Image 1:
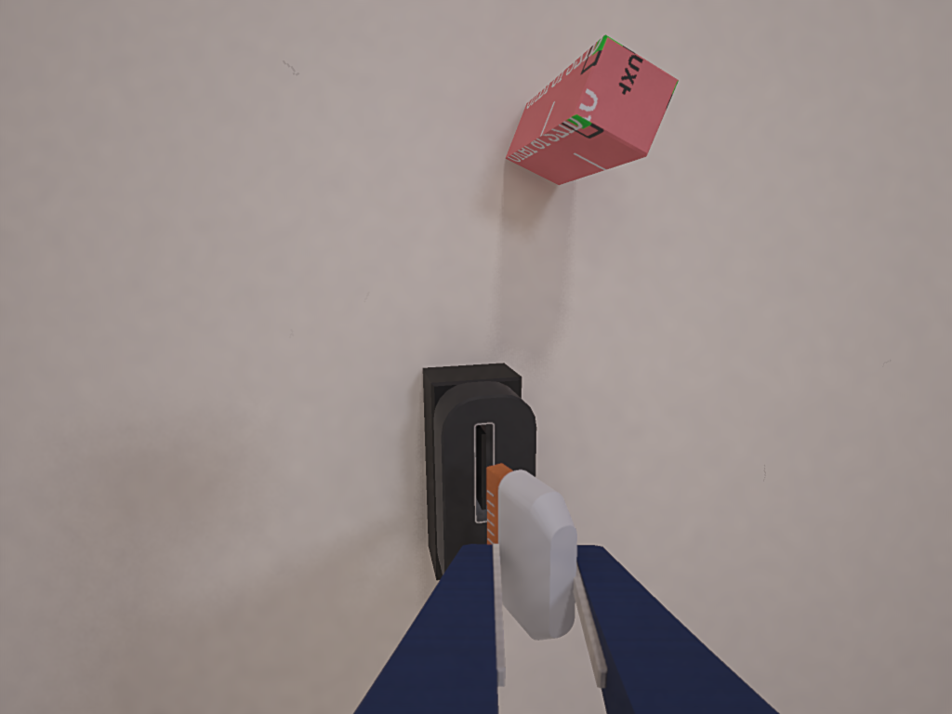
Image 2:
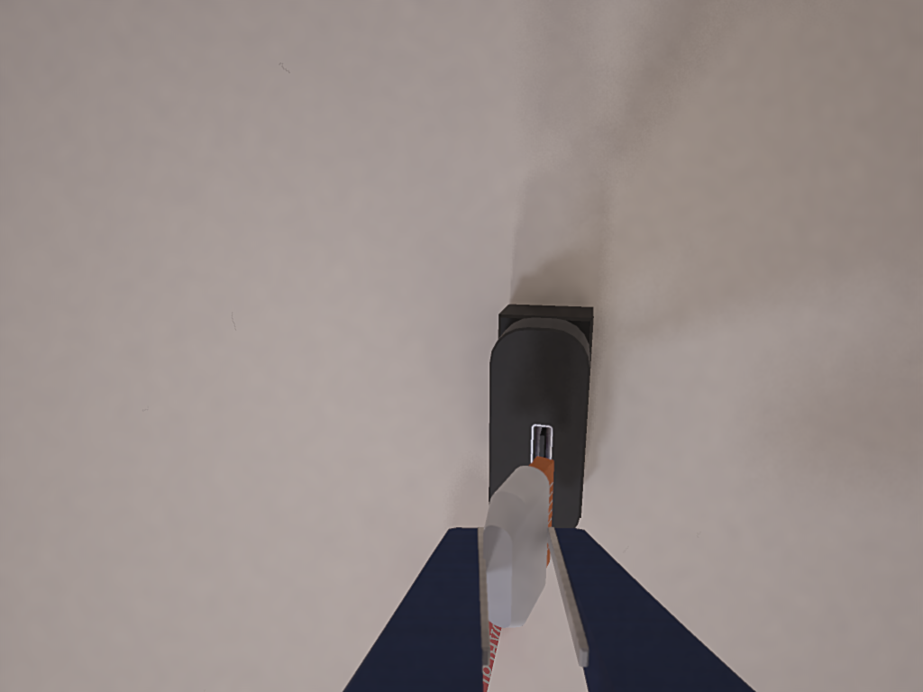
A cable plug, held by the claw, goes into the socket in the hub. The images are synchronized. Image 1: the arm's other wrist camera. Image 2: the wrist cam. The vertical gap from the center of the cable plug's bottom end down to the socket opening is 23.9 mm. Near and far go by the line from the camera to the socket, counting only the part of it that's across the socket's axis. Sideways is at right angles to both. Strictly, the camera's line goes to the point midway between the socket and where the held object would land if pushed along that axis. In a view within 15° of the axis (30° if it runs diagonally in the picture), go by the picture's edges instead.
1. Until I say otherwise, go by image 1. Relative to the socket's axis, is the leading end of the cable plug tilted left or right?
left

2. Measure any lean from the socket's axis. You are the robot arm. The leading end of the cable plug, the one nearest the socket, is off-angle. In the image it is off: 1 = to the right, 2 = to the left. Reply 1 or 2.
2

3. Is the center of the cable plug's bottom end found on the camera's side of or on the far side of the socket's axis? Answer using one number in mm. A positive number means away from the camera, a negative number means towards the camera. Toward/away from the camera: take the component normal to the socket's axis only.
0.6

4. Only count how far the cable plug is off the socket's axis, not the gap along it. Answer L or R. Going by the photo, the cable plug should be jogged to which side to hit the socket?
R

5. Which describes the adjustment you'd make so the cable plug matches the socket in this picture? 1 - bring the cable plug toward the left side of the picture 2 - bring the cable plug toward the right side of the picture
2
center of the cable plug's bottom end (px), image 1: (494, 521)
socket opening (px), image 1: (484, 473)
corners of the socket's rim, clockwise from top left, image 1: (475, 425), (493, 423), (493, 519), (476, 522)
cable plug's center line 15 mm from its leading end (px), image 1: (526, 549)
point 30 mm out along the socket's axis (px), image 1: (513, 524)
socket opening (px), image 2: (540, 473)
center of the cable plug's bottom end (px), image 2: (543, 510)
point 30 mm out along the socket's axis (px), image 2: (529, 528)
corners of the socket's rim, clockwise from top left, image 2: (533, 425), (551, 427), (547, 518), (530, 516)
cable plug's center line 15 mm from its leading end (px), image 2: (522, 541)
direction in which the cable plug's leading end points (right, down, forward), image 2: [0.51, -0.24, 0.83]
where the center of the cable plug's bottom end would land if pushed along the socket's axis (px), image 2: (550, 468)
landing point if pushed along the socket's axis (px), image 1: (474, 481)
